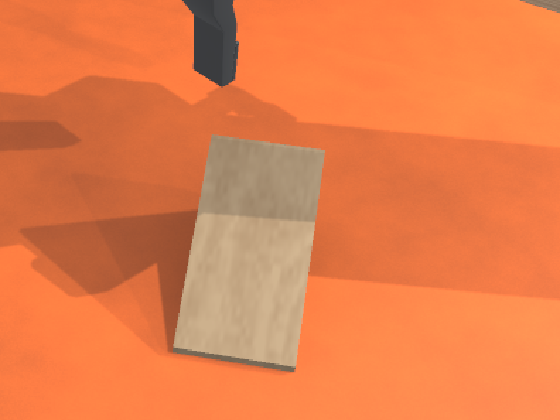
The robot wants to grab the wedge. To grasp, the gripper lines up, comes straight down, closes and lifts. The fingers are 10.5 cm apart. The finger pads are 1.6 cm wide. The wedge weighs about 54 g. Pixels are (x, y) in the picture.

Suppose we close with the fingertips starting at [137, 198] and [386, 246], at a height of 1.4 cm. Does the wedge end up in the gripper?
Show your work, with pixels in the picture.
Way in: clear.
The fingers overlap it by 2.3 cm from their tips.
Width at the pads: 4.7 cm
Once gripped, the pads press on it head-on.
Weight: about 54 g
Center of mass: [253, 239], 1.1 cm horizontally from the middle of where it's gripped
The pads can hold that.
Answer: Yes.
